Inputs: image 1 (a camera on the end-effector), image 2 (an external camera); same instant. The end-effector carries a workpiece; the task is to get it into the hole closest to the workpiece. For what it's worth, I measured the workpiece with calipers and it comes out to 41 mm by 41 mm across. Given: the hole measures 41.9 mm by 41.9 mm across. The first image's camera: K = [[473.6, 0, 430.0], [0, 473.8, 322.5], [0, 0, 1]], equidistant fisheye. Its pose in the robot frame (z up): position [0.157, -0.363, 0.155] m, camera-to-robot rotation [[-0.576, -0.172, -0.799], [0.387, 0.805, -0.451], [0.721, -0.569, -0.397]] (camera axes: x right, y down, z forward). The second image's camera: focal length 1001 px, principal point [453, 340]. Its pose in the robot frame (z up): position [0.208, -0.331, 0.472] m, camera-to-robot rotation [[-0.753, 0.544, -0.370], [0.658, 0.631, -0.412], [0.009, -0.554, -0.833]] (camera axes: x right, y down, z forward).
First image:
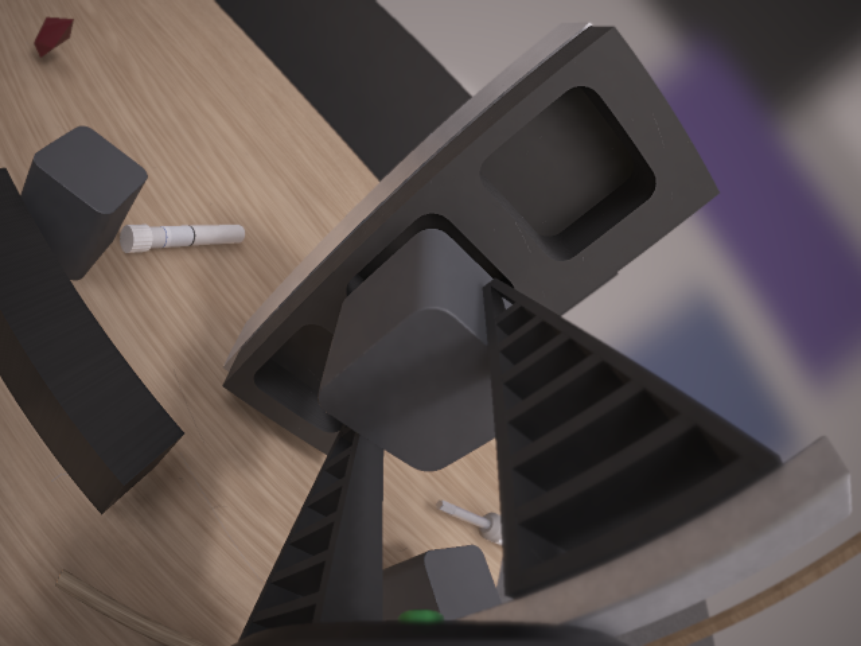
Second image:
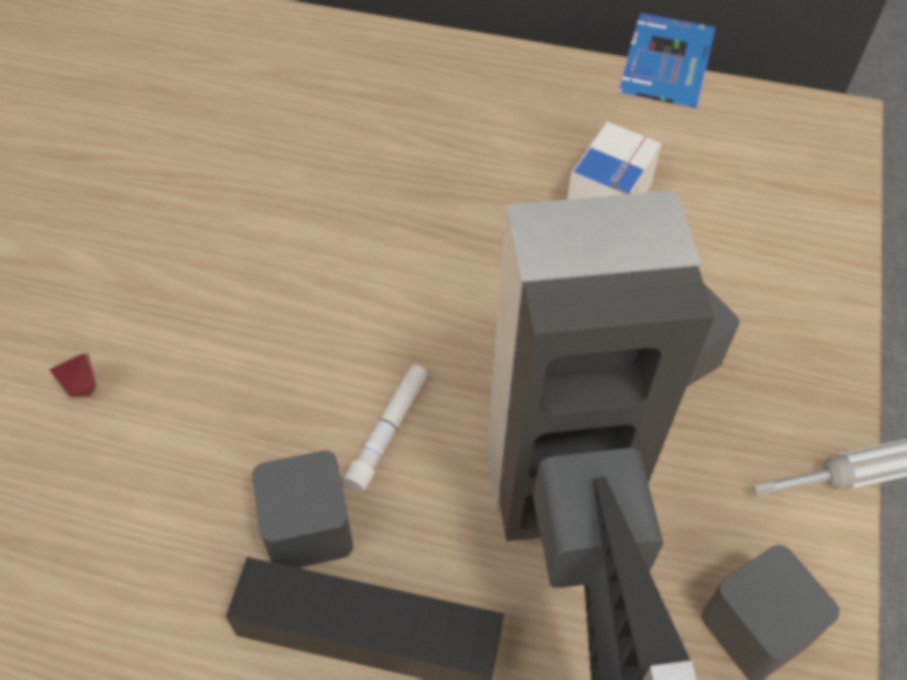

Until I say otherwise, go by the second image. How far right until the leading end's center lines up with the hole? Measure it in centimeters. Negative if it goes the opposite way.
0.0

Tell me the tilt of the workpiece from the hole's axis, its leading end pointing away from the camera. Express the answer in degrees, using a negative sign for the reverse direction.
0

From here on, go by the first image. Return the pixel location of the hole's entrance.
[430, 293]

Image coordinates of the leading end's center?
[430, 310]

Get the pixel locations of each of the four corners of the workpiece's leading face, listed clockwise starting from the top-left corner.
[333, 309], [432, 219], [526, 312], [428, 383]

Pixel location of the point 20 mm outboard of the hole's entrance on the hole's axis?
[430, 330]

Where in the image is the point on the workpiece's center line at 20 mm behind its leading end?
[430, 352]

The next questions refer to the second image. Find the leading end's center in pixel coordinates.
[585, 474]

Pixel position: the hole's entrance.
[581, 452]

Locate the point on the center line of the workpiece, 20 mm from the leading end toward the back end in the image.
[595, 520]

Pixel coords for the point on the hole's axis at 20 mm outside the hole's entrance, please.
[590, 496]

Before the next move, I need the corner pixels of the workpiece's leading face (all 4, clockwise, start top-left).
[539, 457], [642, 446], [626, 490], [531, 501]

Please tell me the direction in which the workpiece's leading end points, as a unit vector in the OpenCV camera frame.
[-0.13, -0.83, 0.55]

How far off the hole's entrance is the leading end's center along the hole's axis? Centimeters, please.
1.0 cm

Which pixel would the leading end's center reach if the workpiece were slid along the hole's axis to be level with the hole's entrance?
[580, 452]

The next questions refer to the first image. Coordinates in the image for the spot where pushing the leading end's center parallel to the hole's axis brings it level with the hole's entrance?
[430, 292]

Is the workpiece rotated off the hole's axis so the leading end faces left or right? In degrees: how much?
0°
